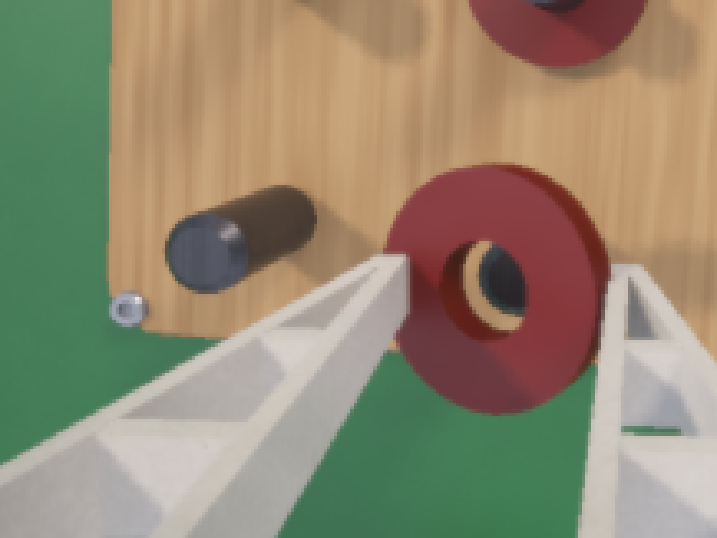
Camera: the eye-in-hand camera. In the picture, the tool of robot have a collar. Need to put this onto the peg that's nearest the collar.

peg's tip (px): (517, 279)
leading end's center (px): (505, 282)
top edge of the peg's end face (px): (517, 249)
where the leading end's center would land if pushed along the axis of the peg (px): (519, 259)
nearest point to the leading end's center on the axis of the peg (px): (502, 303)
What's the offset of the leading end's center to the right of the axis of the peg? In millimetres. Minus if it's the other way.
+0.4
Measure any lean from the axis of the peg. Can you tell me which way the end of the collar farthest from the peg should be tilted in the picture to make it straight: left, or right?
Right
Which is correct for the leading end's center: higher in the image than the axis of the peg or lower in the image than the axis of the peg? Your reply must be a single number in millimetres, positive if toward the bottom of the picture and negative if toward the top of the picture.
-3.2
